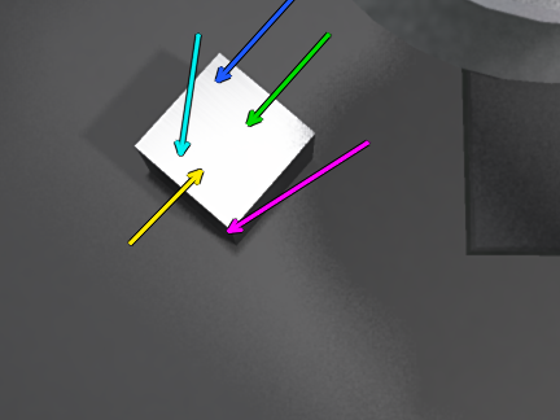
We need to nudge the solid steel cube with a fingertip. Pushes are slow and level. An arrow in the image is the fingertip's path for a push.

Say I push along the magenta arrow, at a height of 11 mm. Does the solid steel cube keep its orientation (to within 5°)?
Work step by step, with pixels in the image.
The push goes from (367, 142) to (229, 231).
In the image, it goes mostly left.
The center of mass is at (228, 152). Projected to the push's height, it's at (229, 158).
The push's line passes below the center of mass.
Pushing left, below the center of mass, turns it clockwise.
Answer: No.
